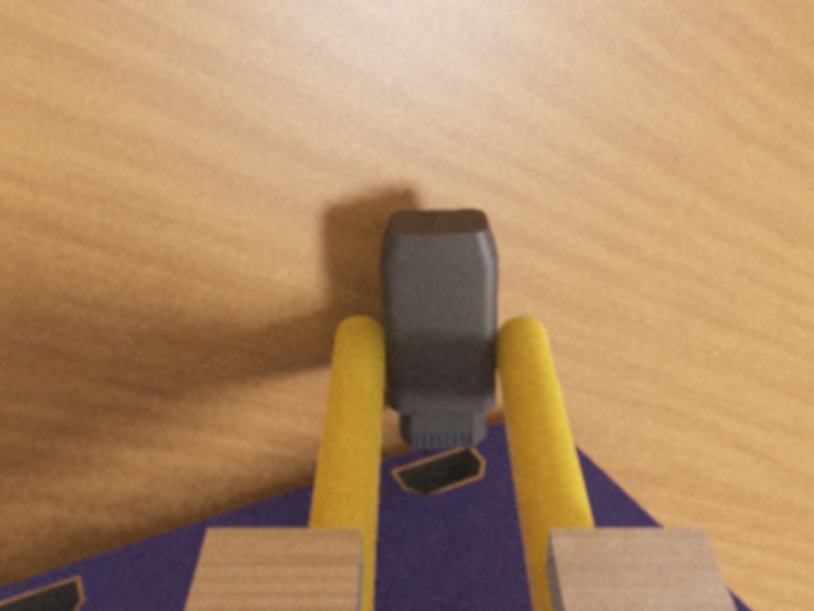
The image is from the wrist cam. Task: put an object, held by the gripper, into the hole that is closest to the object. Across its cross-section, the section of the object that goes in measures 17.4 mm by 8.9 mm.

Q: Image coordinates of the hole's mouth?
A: (442, 471)
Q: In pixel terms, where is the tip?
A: (442, 434)
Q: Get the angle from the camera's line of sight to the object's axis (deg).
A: 50°
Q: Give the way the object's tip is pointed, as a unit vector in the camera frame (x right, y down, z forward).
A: [0.03, 0.87, 0.49]
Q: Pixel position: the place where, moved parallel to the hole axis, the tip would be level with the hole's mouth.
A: (442, 472)
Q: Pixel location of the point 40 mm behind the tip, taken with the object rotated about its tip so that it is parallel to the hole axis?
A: (441, 256)
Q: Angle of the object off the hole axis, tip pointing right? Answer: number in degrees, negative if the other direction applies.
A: +1
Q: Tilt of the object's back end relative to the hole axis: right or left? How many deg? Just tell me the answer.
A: Left, 1°
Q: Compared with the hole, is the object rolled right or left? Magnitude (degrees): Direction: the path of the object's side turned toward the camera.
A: Left, 26°
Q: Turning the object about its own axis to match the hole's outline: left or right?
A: Right
